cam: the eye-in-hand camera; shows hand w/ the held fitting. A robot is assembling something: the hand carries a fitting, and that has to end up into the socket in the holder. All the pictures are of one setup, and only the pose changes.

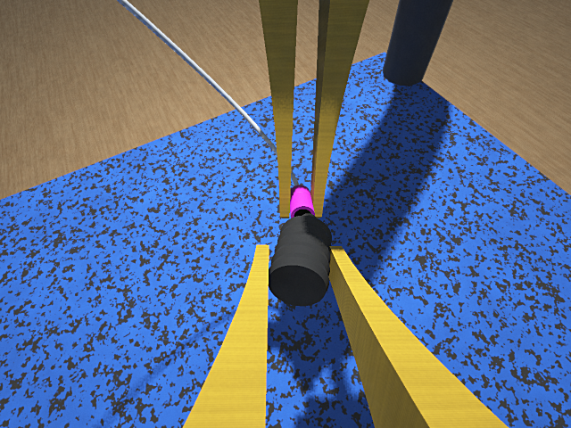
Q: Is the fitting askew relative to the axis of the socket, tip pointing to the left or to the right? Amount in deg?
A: right, 12°

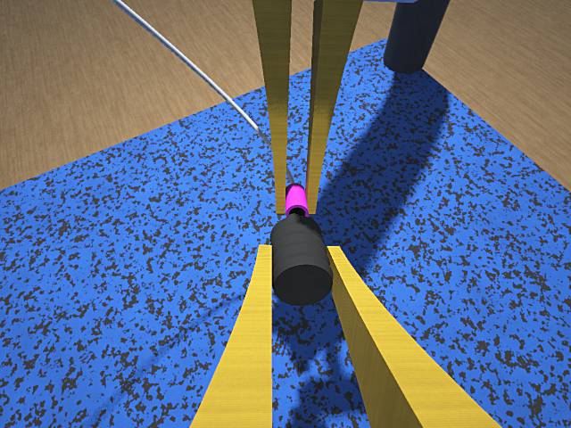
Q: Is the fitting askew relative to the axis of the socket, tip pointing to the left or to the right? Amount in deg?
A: left, 2°

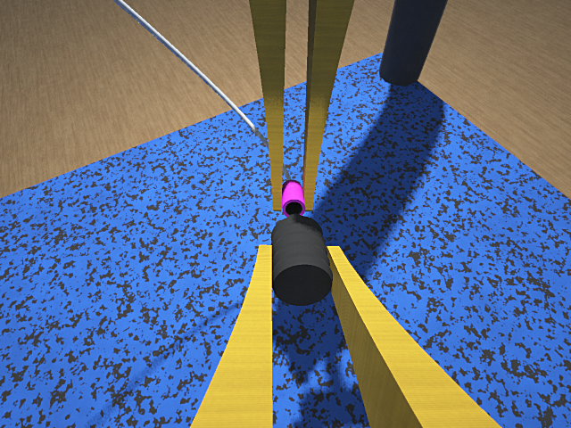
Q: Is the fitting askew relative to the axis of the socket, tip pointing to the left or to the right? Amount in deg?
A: 0°

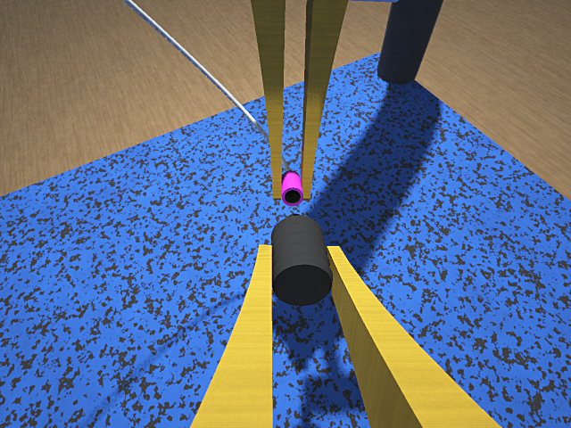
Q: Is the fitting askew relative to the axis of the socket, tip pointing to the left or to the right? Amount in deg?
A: 0°

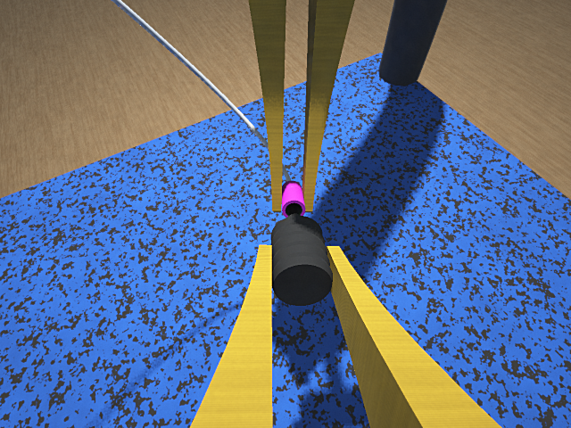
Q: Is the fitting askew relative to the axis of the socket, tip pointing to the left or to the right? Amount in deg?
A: 0°

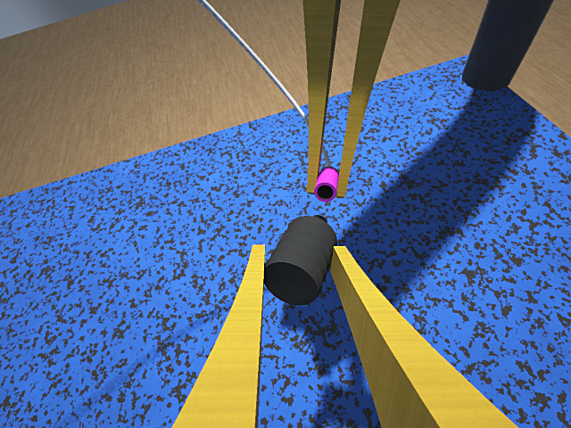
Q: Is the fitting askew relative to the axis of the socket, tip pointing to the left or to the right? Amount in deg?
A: right, 7°
